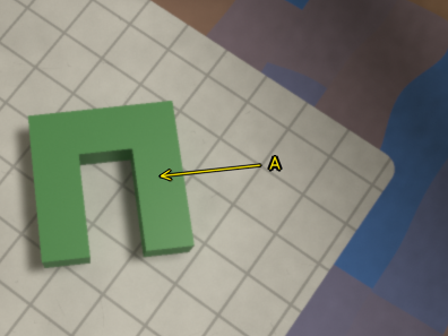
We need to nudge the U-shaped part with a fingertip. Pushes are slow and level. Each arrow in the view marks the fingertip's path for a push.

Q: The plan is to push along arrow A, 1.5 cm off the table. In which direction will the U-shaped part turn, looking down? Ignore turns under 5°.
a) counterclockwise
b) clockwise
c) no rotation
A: c
